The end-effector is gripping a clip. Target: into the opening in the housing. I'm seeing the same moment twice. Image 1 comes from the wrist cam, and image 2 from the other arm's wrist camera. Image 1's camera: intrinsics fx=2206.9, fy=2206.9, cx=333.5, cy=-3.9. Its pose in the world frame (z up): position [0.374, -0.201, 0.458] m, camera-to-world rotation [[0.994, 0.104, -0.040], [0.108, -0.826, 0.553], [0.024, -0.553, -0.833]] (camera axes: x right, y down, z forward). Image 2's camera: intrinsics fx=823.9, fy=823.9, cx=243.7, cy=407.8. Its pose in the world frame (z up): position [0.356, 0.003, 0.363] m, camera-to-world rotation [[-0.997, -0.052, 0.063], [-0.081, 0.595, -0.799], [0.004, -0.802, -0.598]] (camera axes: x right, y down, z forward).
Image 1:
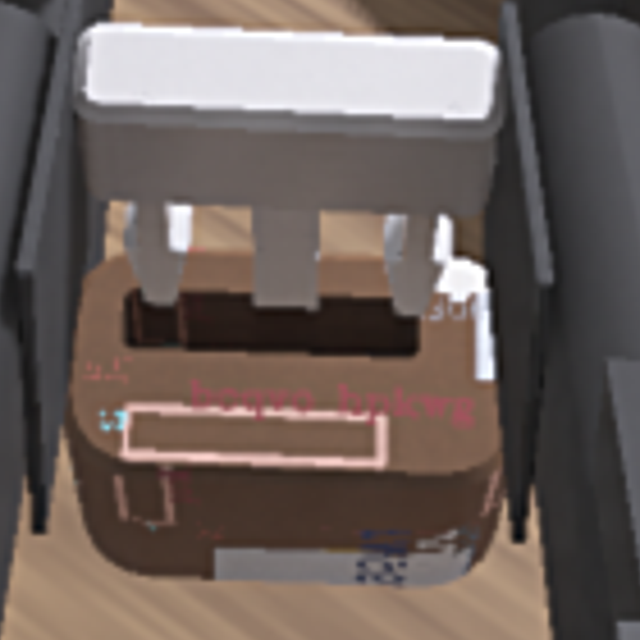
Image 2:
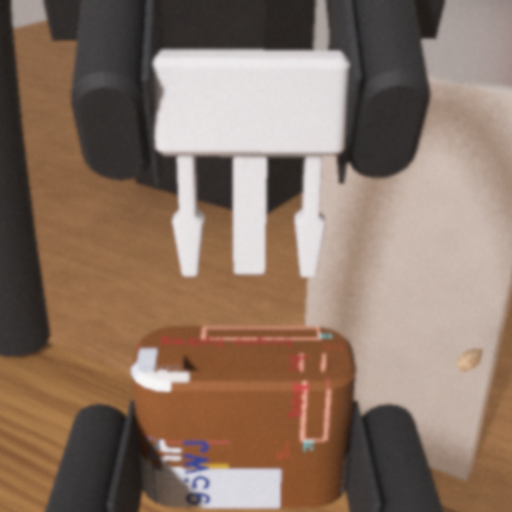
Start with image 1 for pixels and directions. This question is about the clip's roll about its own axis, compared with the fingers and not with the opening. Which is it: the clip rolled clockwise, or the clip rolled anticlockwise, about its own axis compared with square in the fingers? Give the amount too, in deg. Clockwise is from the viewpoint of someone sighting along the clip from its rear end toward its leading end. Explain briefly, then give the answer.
Across its leading end, its midline runs from (146, 276) to (426, 289)
Square in the fingers, that would run from (146, 280) to (426, 285)
So it's rolled about 2° clockwise
Final answer: clockwise, 2 degrees

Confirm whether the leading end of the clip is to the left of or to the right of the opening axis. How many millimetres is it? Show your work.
Leading end at (286, 282), opening at (271, 323)
Gap along the axis ≈ 16.2 mm
Pushed straight in, it lands at (284, 361)
Its miss has a component of 13.8 px to the right
Scale that way ≈ 11.54 px/mm
Offset = 13.8 / 11.54 = 1.2 mm
Final answer: right, 1.2 mm

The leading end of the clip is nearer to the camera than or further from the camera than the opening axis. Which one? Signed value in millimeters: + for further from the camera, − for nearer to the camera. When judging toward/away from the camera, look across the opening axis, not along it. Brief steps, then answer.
Image 1: leading end at (286, 282), opening at (271, 323)
Image 2: leading end at (249, 270), opening at (256, 362)
Let g be the gap along the axis, d the offset away from image 1's camera, and s the offset to the right in image 1
s ≈ 1.2 mm
In image 1 it looks 3.2 mm out along the axis: 0.4 g + 0.92 d - 0.01 s = 3.2
In image 2 it looks 15.6 mm out along the axis: 0.85 g - 0.53 d - 0.02 s = 15.6
Solving: g = 16.2 mm, d = -3.5 mm
Final answer: -3.5

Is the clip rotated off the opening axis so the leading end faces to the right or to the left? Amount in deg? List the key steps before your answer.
Leading end at (286, 282)
30 mm back along its center line: (288, 104)
If it were straight, that would be at (290, 98)
The difference has a component of 1.8 px to the left
At about 14.61 px/mm, that's 1.8 / 14.61 = 0.1 mm
Its rear end leans asin(0.1 / 30) = 0° that way
Final answer: 0 degrees

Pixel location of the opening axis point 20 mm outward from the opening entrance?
(272, 221)

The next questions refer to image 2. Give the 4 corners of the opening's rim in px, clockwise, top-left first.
(183, 353), (328, 353), (331, 370), (181, 370)

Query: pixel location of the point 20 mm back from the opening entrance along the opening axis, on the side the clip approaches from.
(257, 258)

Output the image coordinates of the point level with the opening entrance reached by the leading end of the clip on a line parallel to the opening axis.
(248, 351)
